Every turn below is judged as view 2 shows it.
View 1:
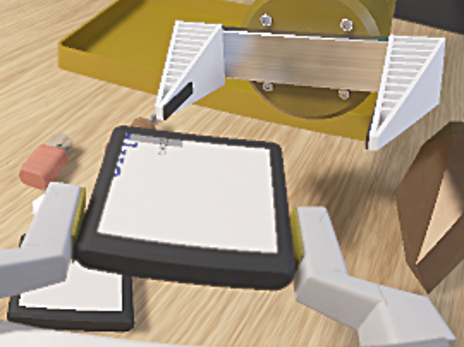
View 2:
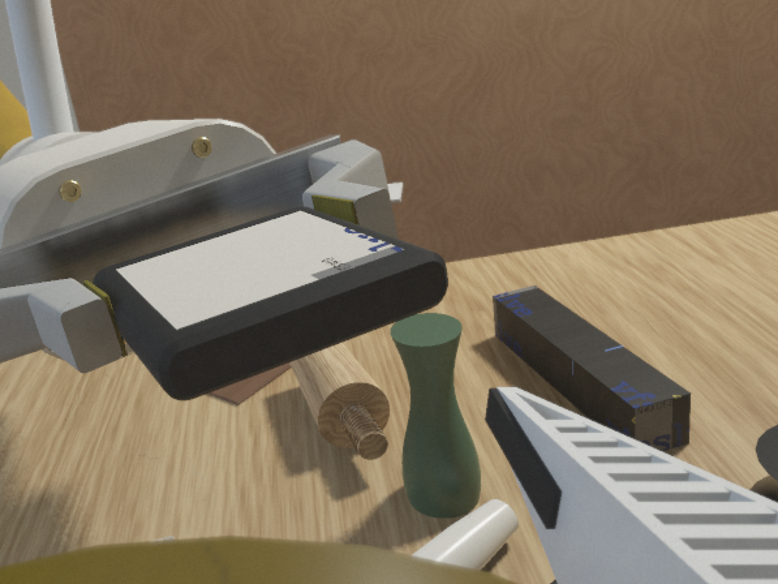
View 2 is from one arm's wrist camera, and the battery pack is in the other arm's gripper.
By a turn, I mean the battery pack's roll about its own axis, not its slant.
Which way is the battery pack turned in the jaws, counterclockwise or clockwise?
clockwise
